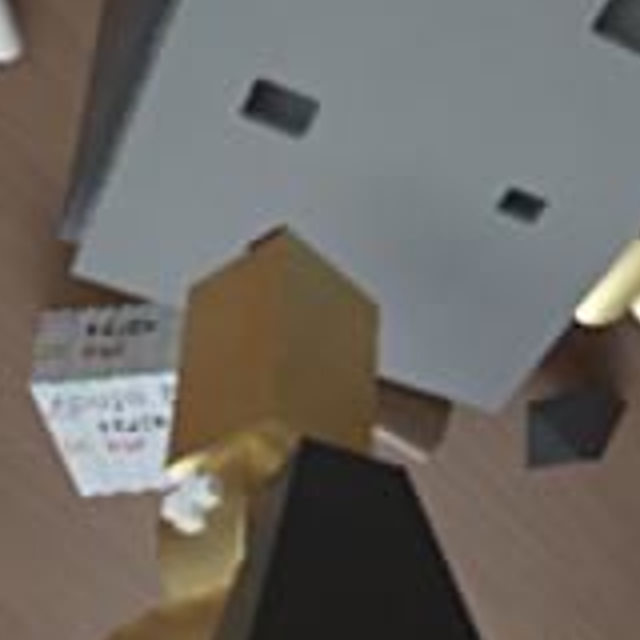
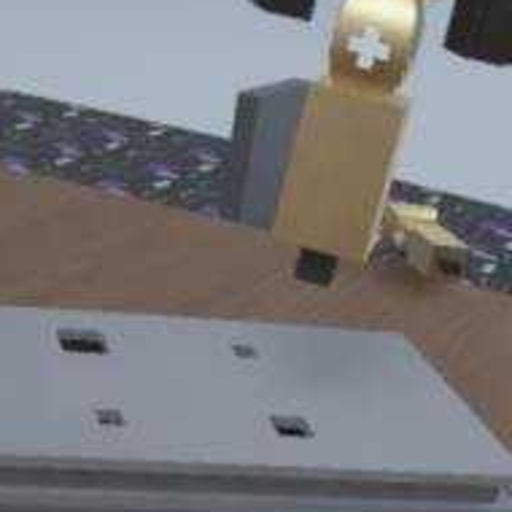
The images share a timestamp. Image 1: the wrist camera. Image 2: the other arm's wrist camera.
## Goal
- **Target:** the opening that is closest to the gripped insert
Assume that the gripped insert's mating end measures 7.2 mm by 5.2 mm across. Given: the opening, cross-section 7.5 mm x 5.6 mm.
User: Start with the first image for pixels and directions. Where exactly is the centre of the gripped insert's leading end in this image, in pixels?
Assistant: (288, 254)

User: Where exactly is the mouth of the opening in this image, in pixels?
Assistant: (280, 109)

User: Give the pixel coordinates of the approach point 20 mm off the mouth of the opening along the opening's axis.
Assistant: (273, 234)

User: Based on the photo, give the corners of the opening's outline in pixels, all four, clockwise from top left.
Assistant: (257, 75), (322, 102), (302, 140), (238, 115)

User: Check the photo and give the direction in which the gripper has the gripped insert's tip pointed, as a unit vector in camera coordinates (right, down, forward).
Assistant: [0.00, -0.85, 0.53]

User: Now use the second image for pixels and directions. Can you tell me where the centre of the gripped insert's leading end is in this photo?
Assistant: (314, 277)

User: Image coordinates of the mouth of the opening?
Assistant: (291, 426)

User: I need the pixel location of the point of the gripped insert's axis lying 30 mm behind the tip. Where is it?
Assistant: (368, 72)

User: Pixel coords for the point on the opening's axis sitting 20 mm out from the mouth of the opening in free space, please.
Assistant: (315, 296)

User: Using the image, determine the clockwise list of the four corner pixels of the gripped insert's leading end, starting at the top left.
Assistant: (300, 267), (335, 277), (328, 288), (292, 278)

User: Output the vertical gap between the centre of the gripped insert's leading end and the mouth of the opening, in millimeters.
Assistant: 22 mm

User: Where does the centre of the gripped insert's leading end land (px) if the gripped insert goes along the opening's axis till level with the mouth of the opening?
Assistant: (287, 421)

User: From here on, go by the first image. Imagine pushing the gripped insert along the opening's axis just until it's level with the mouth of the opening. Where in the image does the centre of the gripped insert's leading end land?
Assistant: (295, 114)

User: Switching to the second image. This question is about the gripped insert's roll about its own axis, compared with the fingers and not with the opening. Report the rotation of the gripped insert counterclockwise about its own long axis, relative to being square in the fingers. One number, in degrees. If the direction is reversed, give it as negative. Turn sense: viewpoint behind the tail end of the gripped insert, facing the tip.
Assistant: -25

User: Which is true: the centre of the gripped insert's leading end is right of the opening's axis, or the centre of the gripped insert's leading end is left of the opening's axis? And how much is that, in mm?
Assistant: Left, 1 mm

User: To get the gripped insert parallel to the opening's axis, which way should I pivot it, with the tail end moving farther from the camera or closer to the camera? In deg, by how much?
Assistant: Closer, 1°

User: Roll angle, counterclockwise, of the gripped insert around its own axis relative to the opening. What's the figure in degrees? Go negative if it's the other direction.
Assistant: -25

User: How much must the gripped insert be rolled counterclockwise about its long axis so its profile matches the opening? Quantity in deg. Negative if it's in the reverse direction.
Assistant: 25

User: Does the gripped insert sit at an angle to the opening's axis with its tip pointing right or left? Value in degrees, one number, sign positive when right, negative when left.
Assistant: -4

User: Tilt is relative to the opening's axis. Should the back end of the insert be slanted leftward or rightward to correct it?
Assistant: It should be slanted leftward.

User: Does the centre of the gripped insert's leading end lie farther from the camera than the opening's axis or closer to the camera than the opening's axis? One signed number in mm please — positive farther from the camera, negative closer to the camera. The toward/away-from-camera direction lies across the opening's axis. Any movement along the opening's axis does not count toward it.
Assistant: 2

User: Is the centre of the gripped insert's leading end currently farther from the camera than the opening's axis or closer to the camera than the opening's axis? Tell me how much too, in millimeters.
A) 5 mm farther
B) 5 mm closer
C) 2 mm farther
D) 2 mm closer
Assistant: C

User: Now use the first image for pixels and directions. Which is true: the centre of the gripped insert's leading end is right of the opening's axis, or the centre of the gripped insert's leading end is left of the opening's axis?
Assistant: Right

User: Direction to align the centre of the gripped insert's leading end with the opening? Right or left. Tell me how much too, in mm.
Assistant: Left, 2 mm
